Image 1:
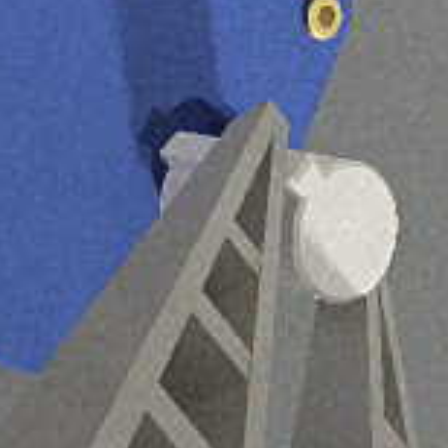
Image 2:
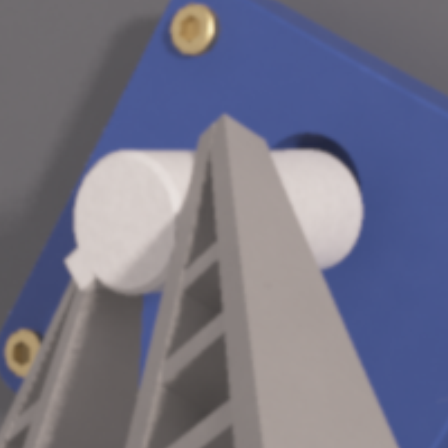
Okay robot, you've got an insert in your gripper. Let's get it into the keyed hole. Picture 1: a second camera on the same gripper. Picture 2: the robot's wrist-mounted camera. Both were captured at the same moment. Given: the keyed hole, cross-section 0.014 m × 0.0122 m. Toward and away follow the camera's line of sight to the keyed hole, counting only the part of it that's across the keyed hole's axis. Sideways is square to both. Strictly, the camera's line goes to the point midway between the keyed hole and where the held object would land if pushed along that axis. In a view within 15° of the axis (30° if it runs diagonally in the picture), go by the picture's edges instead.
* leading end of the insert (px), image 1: [207, 194]
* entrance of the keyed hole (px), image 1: [199, 152]
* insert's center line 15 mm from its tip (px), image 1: [283, 214]
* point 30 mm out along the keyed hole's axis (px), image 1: [383, 203]
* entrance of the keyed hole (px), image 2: [305, 193]
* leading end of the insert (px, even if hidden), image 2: [311, 210]
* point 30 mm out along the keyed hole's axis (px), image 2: [108, 172]
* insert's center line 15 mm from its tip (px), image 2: [210, 218]
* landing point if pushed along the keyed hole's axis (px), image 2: [334, 211]
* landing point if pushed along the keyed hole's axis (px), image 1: [185, 187]
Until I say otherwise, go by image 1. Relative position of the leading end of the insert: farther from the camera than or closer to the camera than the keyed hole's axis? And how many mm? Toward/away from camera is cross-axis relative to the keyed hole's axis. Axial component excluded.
0.4 mm closer
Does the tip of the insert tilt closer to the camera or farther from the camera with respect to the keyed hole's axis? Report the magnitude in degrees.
6 degrees farther
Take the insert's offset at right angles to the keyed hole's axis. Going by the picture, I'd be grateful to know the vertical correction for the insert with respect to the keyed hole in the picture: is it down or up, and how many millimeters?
Up, 3.7 mm
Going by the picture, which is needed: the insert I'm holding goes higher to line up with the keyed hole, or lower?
higher
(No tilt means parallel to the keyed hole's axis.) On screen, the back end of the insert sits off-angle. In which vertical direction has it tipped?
Up
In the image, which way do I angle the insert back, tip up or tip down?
Tip up
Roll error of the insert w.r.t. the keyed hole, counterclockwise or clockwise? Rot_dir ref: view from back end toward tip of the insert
clockwise
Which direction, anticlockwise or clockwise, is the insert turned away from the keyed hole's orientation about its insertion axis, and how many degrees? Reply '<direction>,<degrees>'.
clockwise,22
